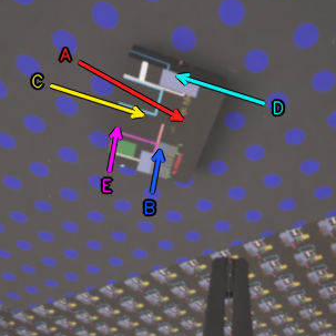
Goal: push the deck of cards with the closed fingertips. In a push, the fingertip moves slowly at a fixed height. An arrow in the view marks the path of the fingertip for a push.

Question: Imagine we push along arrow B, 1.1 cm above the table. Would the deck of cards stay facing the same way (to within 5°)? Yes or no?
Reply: Yes
